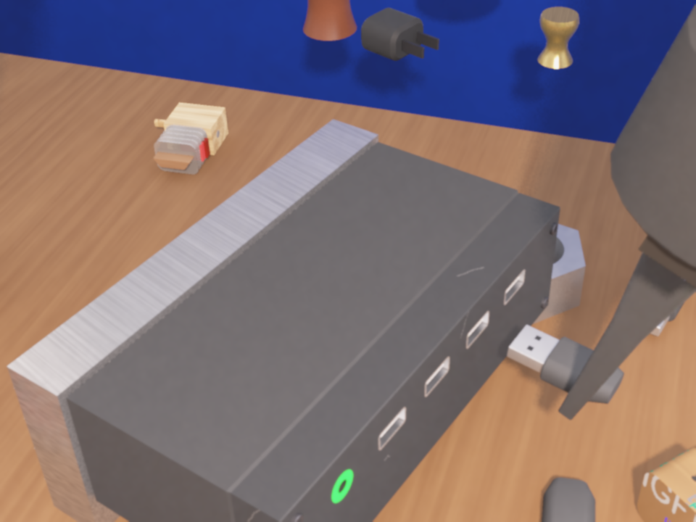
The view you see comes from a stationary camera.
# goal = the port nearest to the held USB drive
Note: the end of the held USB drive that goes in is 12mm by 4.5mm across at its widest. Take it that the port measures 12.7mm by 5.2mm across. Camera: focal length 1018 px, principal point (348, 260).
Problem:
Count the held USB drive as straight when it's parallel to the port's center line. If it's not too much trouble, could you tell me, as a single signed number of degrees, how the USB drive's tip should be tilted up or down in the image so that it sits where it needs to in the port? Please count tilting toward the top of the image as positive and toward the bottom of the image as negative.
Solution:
-3°

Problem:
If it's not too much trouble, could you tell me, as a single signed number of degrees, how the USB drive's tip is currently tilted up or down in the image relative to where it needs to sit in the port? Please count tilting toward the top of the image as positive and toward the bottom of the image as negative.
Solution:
+3°

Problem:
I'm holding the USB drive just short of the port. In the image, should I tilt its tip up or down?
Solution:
Down

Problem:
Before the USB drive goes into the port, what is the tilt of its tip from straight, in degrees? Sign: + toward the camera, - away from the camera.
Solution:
+4°

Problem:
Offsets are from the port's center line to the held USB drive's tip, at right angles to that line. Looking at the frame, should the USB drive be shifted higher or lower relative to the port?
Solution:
Lower

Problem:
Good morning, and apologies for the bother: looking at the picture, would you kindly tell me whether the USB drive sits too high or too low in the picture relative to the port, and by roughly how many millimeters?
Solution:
Too high, by 1.7 mm
